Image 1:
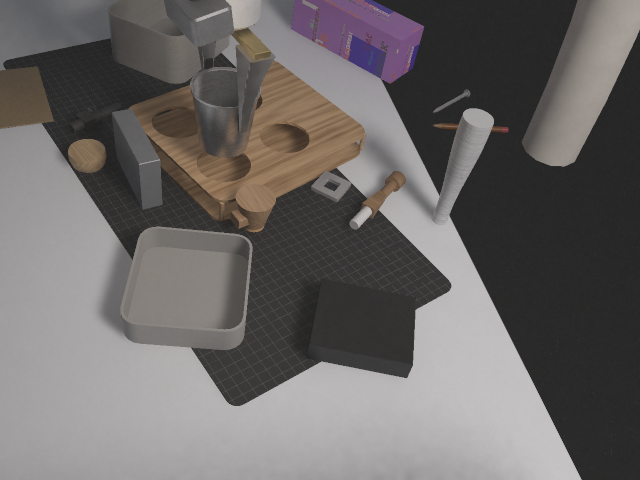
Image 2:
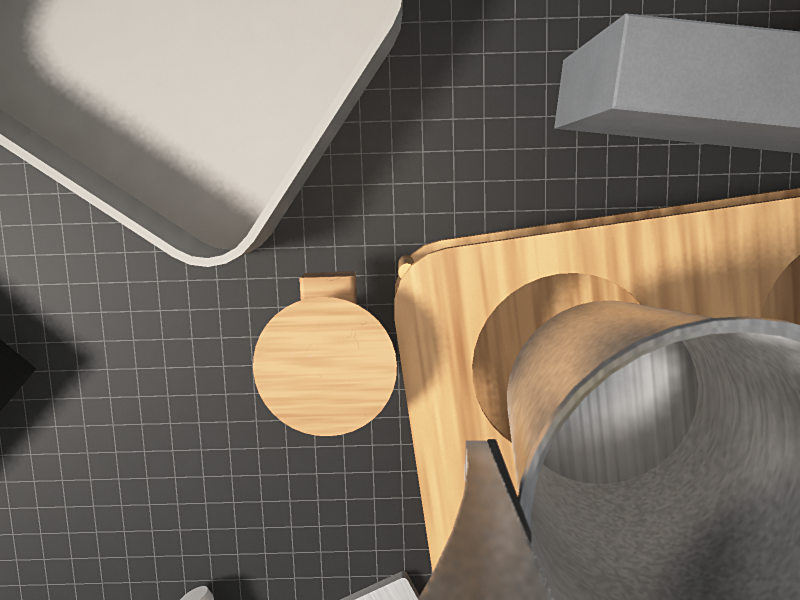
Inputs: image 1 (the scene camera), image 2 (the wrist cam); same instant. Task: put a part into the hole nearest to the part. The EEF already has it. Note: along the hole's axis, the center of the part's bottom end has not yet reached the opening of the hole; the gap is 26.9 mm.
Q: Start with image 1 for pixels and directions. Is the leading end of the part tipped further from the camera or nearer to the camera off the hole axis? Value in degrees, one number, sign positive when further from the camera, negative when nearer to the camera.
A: 0
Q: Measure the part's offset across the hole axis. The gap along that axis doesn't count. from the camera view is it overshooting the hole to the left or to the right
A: to the left
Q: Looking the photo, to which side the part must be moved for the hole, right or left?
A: Right
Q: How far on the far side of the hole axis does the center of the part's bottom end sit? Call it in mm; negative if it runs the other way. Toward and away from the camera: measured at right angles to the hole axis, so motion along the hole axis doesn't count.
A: 2.0
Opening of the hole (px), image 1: [224, 163]
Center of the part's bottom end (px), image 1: [223, 142]
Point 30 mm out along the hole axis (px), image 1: [225, 141]
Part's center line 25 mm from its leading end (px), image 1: [224, 122]
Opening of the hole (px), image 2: [567, 367]
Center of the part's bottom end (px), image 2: [603, 395]
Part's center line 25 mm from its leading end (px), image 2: [637, 430]
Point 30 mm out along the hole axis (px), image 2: [597, 400]
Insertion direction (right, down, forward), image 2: [0.00, -0.17, 0.99]
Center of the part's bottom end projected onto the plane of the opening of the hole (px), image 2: [576, 367]
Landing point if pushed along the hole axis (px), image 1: [222, 162]
